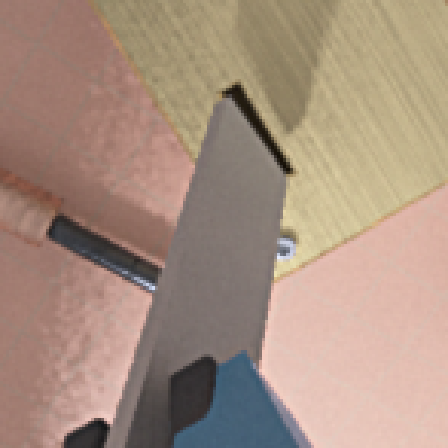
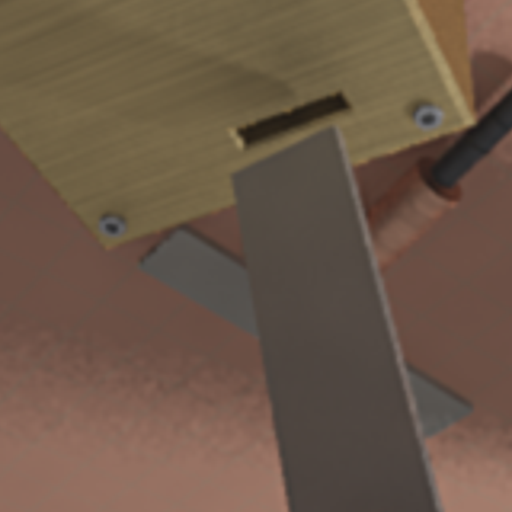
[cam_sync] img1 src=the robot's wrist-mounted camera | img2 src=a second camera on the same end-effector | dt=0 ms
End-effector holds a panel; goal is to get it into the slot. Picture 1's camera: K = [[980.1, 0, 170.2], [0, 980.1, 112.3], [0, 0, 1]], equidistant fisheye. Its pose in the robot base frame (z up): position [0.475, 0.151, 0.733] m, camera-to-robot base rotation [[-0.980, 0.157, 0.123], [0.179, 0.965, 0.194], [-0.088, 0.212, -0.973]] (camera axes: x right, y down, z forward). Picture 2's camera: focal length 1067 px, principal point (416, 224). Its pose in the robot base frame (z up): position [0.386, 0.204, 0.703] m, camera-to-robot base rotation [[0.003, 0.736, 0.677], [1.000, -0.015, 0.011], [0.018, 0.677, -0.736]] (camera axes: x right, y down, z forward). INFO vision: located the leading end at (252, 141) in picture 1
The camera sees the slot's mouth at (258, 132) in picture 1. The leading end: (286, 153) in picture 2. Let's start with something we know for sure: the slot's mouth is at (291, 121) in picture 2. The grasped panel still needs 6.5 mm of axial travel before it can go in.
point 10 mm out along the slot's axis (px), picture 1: (258, 147)
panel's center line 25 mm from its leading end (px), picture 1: (233, 225)
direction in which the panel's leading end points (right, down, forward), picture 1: [0.17, -0.43, 0.89]
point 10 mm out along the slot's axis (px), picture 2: (286, 164)
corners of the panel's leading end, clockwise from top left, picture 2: (230, 173), (334, 122), (342, 133), (239, 183)
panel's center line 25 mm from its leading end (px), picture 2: (316, 290)
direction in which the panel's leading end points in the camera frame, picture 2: [-0.23, -0.75, 0.62]
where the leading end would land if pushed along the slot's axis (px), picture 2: (289, 126)
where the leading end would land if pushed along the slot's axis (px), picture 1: (252, 131)

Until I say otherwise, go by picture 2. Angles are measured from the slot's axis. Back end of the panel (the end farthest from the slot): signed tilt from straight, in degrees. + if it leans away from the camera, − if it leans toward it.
5°

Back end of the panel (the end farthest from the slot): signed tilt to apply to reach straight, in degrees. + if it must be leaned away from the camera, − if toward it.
-5°

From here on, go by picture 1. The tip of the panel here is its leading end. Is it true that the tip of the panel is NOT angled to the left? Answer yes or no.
yes

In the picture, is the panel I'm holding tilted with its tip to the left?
No
